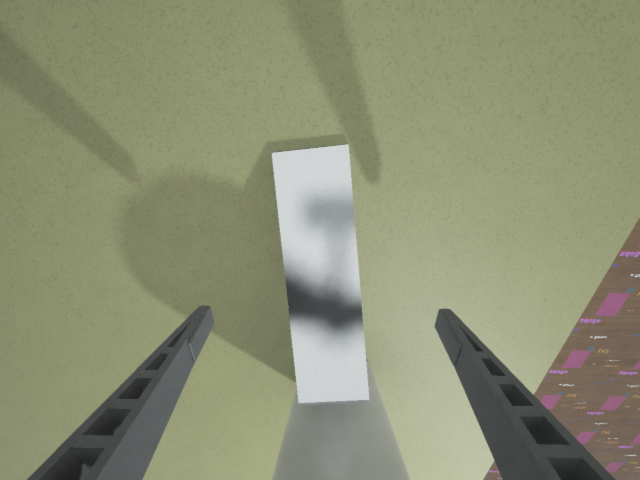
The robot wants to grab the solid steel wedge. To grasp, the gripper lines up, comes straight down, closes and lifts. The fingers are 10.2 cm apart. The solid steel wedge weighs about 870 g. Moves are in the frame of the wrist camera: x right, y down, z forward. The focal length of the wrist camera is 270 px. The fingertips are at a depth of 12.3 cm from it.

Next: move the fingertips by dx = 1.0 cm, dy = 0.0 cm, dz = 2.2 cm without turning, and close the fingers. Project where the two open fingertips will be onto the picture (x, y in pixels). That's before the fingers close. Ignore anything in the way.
(247, 302) and (436, 305)

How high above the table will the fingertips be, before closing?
1.9 cm

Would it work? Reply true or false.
true

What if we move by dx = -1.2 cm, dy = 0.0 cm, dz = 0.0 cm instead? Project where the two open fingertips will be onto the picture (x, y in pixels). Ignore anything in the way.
(186, 314) and (409, 317)

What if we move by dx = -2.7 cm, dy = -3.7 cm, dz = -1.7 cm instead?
(125, 233) and (385, 235)
